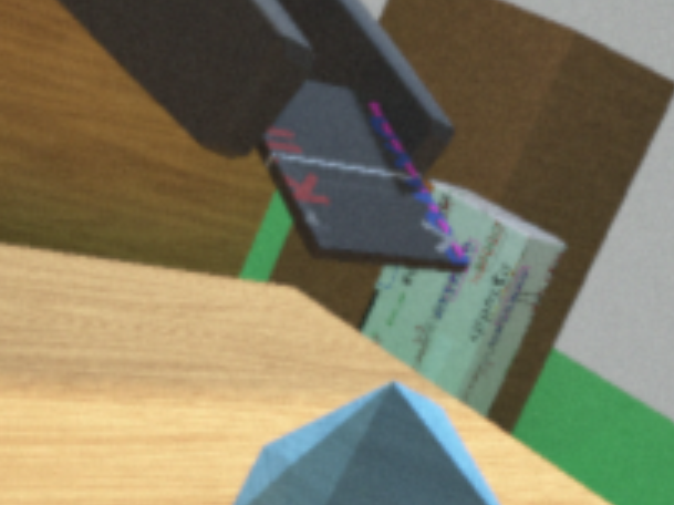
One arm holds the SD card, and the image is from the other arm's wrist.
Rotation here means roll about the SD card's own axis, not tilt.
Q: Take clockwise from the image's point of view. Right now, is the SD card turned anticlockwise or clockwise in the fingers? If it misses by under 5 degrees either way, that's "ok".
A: anticlockwise
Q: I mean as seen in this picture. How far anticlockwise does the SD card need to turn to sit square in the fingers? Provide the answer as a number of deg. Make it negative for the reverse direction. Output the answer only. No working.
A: -13
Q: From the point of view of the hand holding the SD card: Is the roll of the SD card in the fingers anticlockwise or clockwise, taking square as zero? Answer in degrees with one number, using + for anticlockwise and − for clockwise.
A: -13
